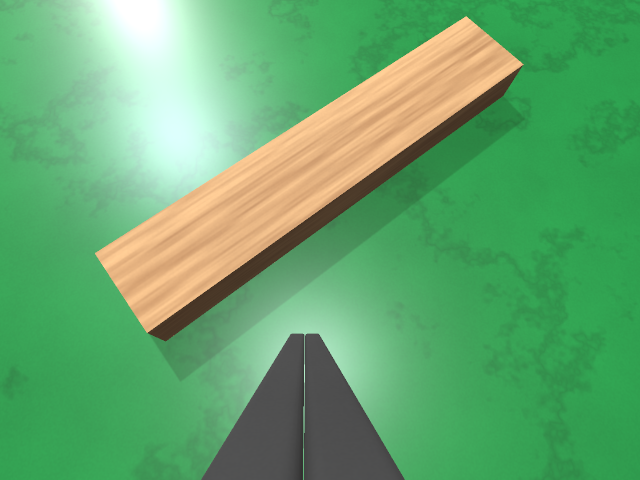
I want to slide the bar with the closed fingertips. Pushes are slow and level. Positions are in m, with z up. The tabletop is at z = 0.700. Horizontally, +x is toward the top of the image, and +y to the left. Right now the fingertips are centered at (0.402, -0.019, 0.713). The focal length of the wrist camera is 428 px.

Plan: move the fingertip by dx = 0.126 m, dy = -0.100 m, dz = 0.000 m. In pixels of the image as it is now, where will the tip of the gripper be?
(548, 35)

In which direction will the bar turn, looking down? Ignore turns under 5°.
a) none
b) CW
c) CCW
a
